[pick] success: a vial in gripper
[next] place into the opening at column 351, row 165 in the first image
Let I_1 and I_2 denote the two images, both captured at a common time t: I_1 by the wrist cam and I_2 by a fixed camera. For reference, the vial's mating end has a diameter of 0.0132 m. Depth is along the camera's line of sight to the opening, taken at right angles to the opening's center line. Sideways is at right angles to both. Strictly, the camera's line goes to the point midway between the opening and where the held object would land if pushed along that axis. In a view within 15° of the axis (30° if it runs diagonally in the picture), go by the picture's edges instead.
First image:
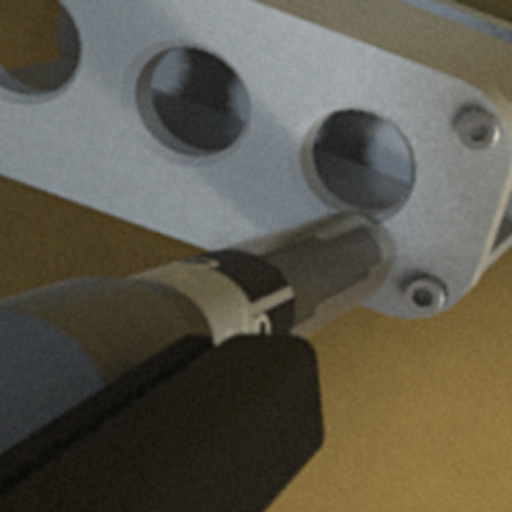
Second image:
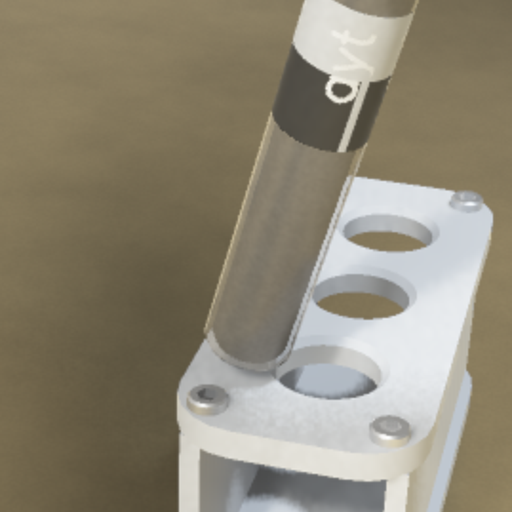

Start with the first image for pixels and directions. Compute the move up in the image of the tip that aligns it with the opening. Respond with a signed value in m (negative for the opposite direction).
0.010
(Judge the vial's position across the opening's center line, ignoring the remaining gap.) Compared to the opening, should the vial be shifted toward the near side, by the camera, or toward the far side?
Toward the near side, 7 mm.
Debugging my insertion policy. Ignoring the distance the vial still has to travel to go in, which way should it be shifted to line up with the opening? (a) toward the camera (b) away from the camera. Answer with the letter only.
a
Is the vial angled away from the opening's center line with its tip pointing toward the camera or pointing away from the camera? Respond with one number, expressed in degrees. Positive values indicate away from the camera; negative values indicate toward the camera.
15
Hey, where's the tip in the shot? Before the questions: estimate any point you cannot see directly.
(343, 258)
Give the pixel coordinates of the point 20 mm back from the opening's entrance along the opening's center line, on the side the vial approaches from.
(273, 207)
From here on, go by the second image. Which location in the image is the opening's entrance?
(329, 365)
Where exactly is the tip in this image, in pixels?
(246, 343)
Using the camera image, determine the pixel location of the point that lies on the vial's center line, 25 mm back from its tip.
(291, 209)
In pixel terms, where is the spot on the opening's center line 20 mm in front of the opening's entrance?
(337, 246)
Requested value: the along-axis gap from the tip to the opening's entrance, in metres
0.004
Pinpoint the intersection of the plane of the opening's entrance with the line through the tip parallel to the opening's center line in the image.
(246, 366)
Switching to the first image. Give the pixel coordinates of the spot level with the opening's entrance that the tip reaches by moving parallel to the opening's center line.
(356, 249)
